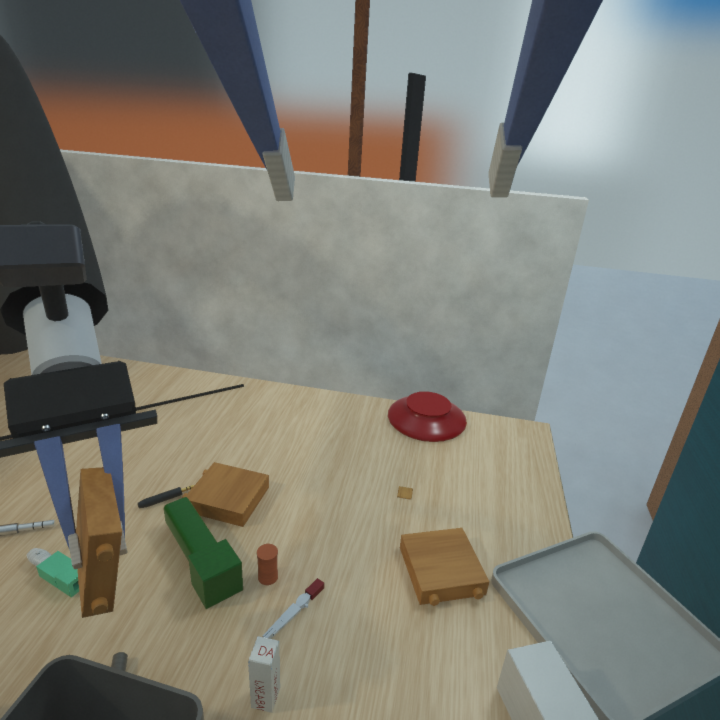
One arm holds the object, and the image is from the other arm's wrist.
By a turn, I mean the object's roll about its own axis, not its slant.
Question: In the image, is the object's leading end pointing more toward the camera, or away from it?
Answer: Toward
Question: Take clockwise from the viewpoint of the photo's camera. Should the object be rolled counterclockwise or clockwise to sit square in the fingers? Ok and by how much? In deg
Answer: Counterclockwise, 12.5°
